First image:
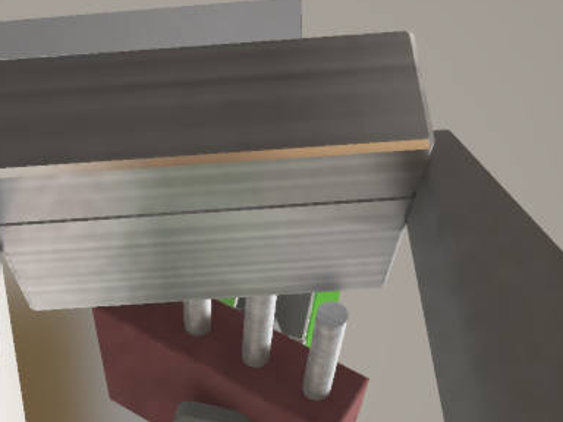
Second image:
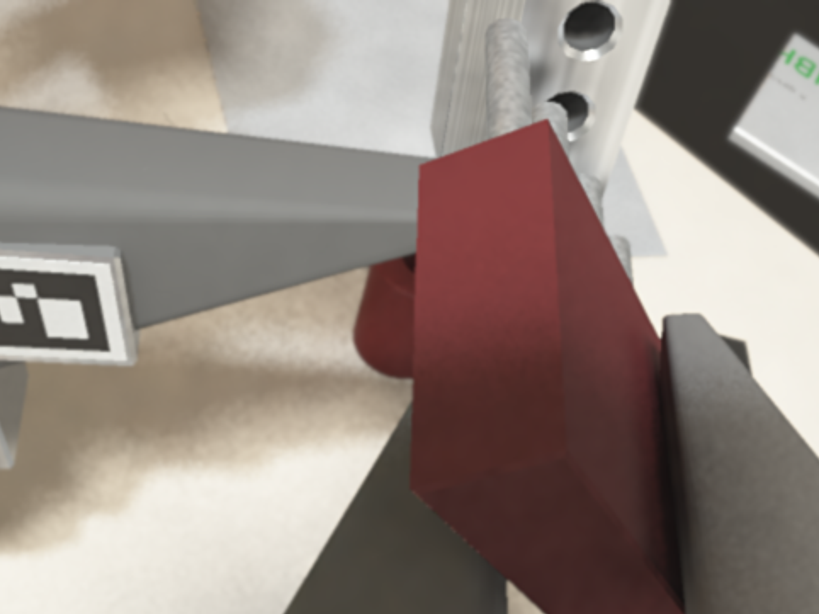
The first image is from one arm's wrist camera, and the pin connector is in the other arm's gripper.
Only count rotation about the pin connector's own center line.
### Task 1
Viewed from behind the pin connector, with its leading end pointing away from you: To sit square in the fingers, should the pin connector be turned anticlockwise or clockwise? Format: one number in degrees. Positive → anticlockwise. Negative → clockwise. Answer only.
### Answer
-19
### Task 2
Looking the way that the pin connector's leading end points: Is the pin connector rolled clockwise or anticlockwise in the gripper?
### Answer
Anticlockwise
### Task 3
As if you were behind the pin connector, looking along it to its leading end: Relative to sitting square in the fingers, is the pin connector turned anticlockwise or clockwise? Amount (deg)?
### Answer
Anticlockwise, 19°
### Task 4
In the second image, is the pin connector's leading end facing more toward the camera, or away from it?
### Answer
Away
